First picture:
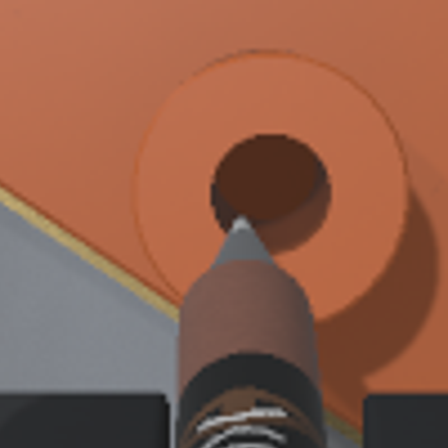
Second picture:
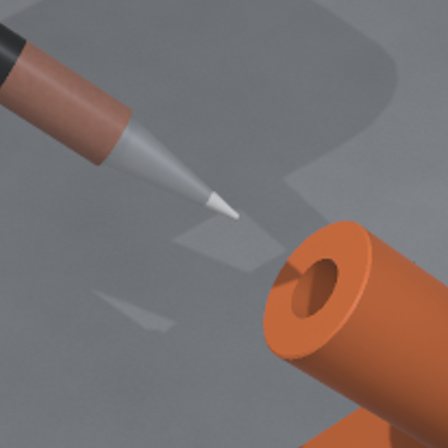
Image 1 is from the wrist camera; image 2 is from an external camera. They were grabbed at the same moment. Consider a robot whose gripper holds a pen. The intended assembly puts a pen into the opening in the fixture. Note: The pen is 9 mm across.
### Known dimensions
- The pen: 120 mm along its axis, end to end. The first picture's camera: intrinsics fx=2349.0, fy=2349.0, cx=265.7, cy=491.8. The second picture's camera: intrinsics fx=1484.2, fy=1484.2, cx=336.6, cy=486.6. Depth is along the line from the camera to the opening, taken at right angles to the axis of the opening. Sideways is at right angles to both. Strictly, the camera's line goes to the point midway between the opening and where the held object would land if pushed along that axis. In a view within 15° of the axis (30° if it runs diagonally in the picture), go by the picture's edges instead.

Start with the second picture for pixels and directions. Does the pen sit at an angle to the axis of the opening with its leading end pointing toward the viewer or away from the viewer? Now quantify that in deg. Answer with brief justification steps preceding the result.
If it were straight, the pen would be seen about 62° from end-on
It's seen about 76° from end-on
Its back end leans 76 - 62 = 14° away from the viewer, so its leading end points toward the viewer
Answer: Toward, 14 deg
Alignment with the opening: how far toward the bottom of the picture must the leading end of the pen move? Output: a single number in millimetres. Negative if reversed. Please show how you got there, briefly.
Leading end at (237, 217), opening at (314, 288)
Gap along the axis ≈ 16.4 mm
Pushed straight in, it lands at (320, 272)
Its miss has a component of 16.8 px toward the top of the picture
Scale that way ≈ 6.82 px/mm
Offset = 16.8 / 6.82 = 2.5 mm
Answer: +2.5
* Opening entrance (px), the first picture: (271, 194)
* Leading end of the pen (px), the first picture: (241, 223)
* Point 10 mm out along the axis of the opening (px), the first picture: (272, 202)
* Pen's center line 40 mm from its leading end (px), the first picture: (251, 444)
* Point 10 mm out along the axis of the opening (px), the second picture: (264, 256)
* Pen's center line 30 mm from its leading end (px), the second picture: (51, 97)
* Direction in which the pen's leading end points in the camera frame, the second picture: [0.80, 0.47, 0.38]
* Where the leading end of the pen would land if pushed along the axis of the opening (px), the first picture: (241, 207)
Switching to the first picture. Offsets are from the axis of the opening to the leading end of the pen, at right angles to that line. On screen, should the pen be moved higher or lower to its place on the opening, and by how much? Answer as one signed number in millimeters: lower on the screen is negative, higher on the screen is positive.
+1.1 mm
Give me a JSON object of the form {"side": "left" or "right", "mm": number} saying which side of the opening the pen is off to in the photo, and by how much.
{"side": "left", "mm": 2.4}
